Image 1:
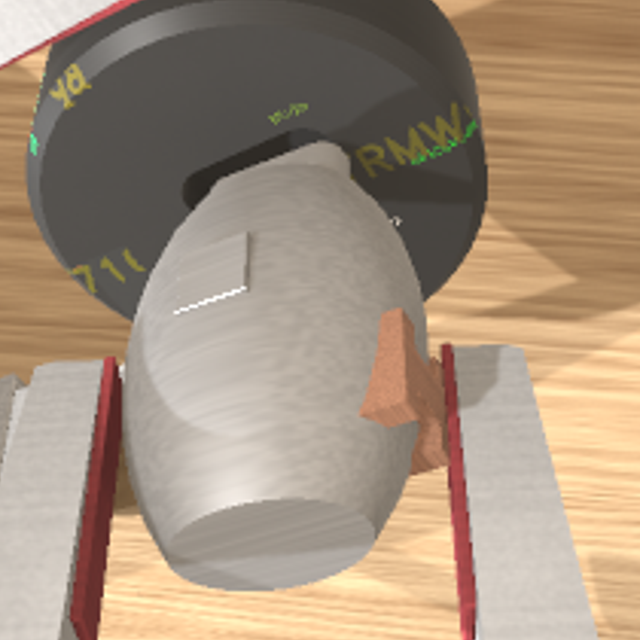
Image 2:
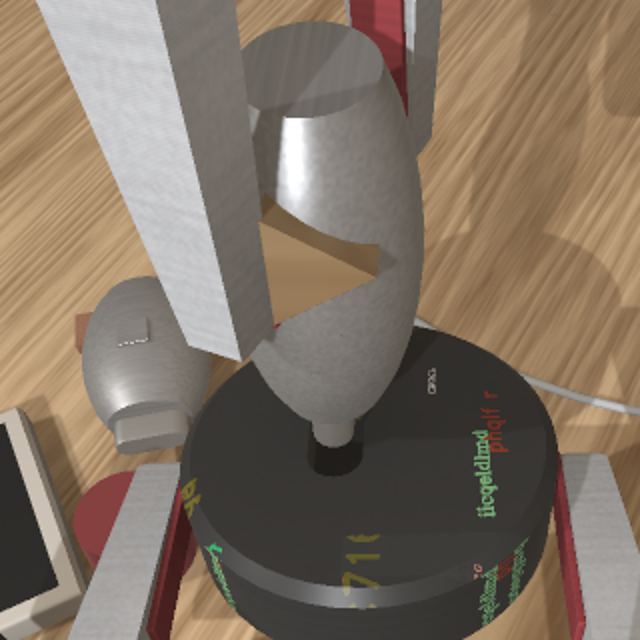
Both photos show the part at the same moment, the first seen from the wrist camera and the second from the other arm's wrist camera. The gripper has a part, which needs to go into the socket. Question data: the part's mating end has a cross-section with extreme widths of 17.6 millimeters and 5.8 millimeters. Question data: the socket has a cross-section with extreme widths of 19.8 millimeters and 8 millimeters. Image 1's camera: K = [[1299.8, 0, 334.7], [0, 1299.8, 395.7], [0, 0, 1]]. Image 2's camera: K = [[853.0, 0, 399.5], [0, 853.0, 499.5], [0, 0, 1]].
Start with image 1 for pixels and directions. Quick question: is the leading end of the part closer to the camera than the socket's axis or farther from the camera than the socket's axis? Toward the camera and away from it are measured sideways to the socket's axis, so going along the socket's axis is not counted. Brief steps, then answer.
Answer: Image 1: leading end at (278, 177), socket at (258, 175)
Image 2: leading end at (336, 404), socket at (336, 425)
Let g be the gap along the axis, d the offset away from image 1's camera, and s the offset to the right in image 1
s ≈ 2.3 mm
In image 1 it looks 0.0 mm out along the axis: 0.65 g + 0.76 d - 0.01 s = 0.0
In image 2 it looks 3.1 mm out along the axis: 0.7 g - 0.46 d + 0.55 s = 3.1
Solving: g = 1.7 mm, d = -1.4 mm
Final answer: Closer
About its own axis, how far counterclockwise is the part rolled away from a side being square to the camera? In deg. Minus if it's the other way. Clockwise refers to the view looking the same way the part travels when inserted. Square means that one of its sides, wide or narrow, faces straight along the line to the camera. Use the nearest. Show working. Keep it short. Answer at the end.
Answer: Across its leading end, its midline runs from (216, 200) to (342, 152)
Square to the camera, that would run from (206, 174) to (350, 179)
So it's rolled about 29° counterclockwise
Final answer: 29
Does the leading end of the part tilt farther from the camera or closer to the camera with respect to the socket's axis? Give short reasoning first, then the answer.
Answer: Leading end at (278, 177)
30 mm back along its center line: (273, 382)
If it were straight, that would be at (274, 373)
The difference has a component of 9.0 px farther from the camera
At about 6.54 px/mm, that's 9.0 / 6.54 = 1.4 mm
Its tail end leans asin(1.4 / 30) = 3° that way, so its leading end points closer to the camera
Final answer: Closer
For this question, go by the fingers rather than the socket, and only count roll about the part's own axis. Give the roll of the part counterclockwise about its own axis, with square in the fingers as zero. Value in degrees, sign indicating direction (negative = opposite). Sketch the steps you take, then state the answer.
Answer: Across its leading end, its midline runs from (216, 200) to (342, 152)
Square in the fingers, that would run from (207, 179) to (350, 174)
So it's rolled about 24° counterclockwise
Final answer: 24
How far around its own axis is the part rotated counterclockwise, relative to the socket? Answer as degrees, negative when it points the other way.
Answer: -2
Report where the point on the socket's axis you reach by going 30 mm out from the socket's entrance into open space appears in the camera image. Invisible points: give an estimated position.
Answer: (251, 369)
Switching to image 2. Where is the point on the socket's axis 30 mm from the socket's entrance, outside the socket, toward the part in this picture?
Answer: (312, 251)
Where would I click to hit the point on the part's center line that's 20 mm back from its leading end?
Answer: (327, 296)
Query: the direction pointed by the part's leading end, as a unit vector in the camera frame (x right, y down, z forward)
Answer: [0.00, 0.61, 0.79]
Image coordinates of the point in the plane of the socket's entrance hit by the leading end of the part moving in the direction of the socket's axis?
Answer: (338, 412)
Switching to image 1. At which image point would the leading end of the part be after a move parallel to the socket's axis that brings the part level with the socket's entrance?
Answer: (278, 167)
